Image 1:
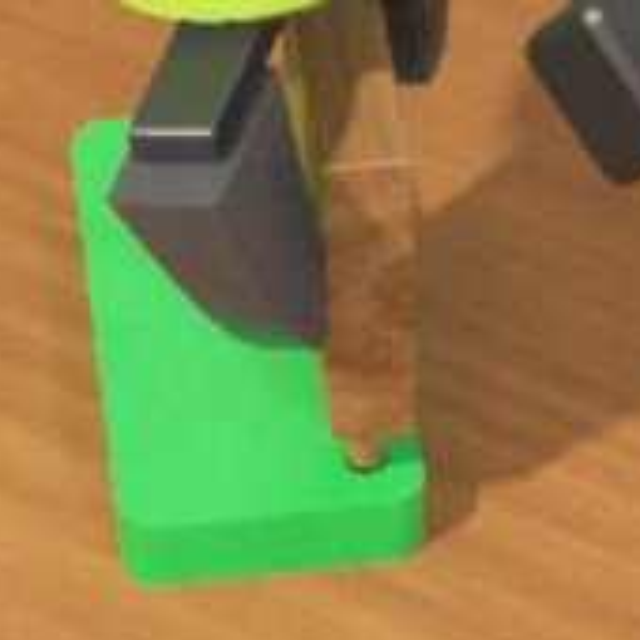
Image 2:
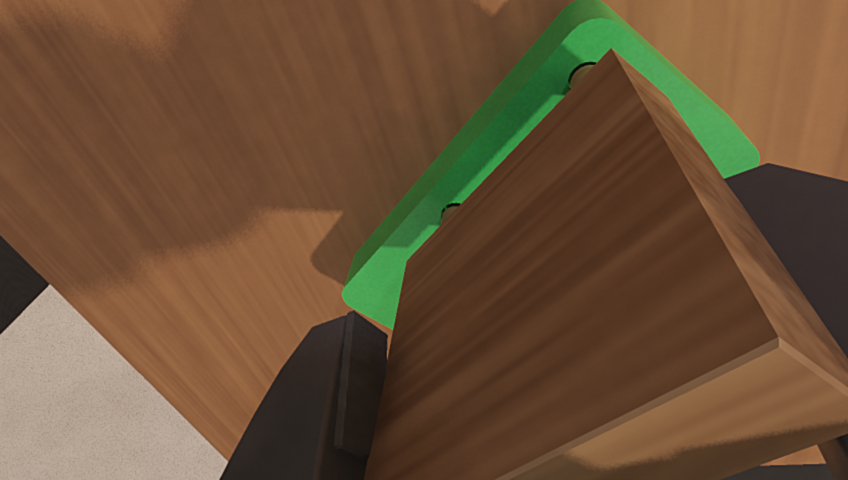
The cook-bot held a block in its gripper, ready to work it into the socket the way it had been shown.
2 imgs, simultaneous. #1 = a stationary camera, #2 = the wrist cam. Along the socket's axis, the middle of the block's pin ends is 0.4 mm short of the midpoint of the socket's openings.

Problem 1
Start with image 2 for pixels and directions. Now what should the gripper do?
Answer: It's lined up and straight, so slide it straight in.
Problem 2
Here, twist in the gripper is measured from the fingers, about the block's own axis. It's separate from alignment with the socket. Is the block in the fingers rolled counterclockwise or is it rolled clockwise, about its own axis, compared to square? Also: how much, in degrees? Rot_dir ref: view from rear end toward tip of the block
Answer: 24° counterclockwise
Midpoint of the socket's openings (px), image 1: (350, 367)
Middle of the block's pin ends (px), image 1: (350, 366)
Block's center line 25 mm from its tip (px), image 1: (347, 259)
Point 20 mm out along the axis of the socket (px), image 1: (348, 282)
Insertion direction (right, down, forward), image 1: [0.00, 0.58, 0.82]
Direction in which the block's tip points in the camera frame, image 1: [0.00, 0.57, 0.82]
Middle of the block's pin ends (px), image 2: (514, 156)
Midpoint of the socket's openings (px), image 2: (514, 155)
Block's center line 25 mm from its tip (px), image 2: (520, 226)
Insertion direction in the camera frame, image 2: [0.10, -0.63, 0.77]
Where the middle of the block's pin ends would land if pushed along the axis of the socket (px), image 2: (514, 155)
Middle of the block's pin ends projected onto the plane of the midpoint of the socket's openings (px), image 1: (350, 367)
